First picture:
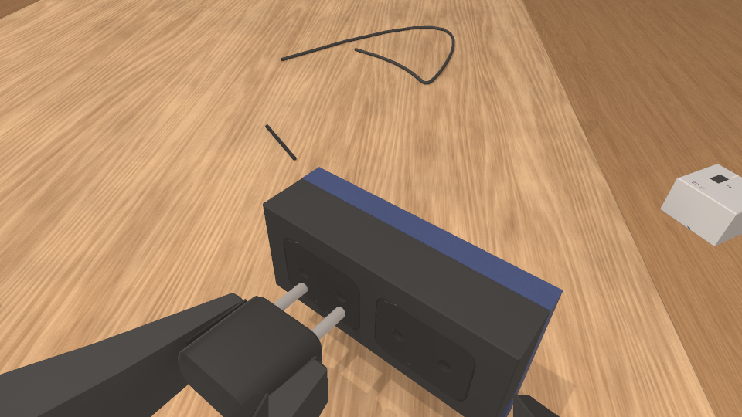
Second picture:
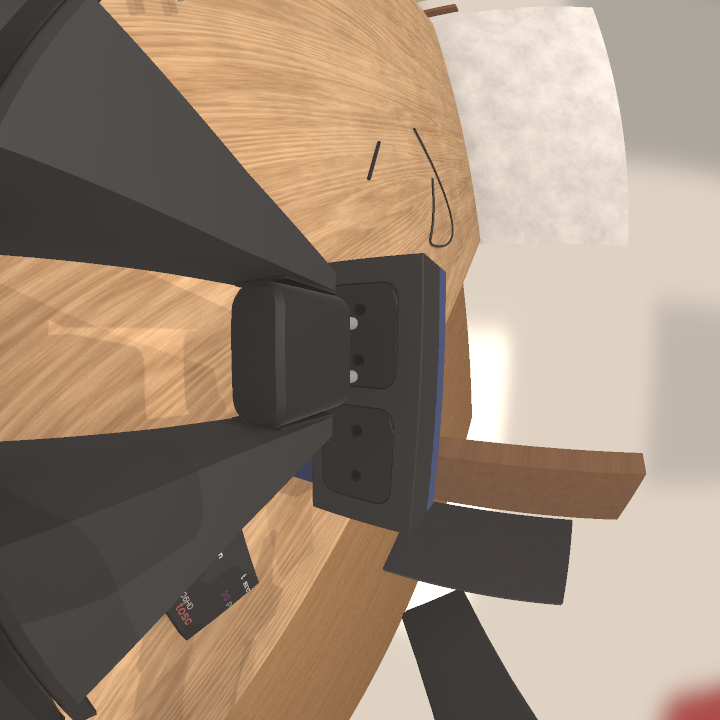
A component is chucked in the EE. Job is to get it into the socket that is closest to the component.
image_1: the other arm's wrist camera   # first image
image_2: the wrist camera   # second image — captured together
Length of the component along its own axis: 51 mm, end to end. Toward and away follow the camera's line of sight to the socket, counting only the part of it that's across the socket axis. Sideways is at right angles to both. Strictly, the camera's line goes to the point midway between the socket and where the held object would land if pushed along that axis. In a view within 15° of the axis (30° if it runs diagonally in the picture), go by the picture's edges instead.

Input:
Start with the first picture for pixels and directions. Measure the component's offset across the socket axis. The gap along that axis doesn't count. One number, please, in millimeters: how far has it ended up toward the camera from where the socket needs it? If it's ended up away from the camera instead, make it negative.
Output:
+3.4 mm
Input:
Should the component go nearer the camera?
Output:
No
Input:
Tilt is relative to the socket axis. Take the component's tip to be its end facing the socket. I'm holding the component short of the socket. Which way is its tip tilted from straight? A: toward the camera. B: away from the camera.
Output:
B
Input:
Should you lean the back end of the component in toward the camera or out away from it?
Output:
away
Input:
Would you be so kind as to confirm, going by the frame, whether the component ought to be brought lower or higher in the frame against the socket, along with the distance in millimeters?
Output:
Higher, 4.4 mm
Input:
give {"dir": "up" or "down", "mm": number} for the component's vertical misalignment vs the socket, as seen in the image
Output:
{"dir": "down", "mm": 4.4}
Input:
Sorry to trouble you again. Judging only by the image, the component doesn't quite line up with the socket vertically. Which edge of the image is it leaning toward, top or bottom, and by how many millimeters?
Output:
Bottom, 4.4 mm
